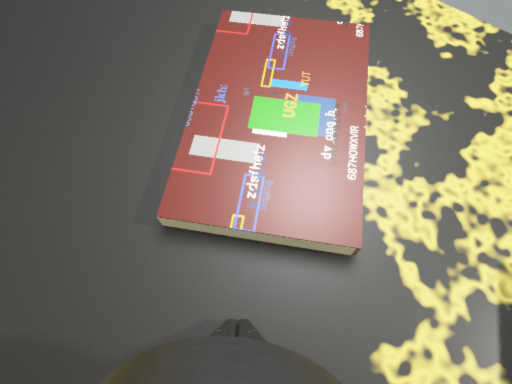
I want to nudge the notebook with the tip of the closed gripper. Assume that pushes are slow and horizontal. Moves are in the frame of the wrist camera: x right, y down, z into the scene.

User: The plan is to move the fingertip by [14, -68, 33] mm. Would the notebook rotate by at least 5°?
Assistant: No.

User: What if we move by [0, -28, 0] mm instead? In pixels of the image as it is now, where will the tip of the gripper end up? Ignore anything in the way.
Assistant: [237, 258]
